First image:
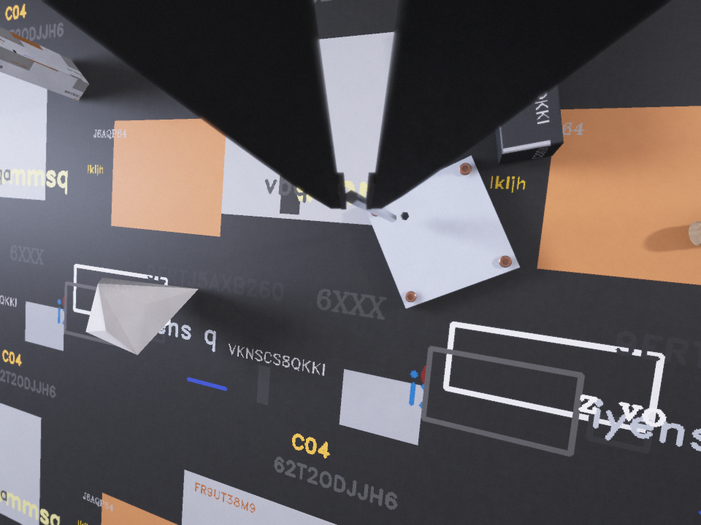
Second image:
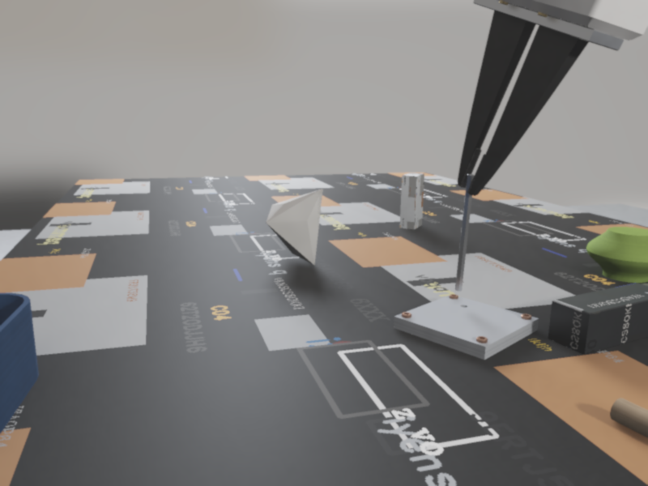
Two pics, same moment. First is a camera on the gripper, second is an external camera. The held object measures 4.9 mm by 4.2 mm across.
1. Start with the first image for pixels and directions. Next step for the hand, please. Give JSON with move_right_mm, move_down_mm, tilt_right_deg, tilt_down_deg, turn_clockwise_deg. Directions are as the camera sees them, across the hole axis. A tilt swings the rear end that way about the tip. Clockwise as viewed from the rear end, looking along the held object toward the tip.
{"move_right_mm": 4.7, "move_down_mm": -1.9, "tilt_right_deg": -2, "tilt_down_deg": 1, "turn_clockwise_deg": -21}
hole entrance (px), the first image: (404, 216)
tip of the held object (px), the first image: (392, 218)
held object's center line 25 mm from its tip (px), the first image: (383, 213)
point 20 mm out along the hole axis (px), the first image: (397, 212)
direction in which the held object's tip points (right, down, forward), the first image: [0.28, -0.03, 0.96]
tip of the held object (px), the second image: (458, 290)
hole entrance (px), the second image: (463, 306)
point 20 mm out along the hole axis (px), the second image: (465, 277)
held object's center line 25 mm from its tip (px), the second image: (462, 254)
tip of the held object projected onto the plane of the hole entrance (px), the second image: (457, 304)
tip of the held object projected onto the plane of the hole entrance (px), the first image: (396, 219)
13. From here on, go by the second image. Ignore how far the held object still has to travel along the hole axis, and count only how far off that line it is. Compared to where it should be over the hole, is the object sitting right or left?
left
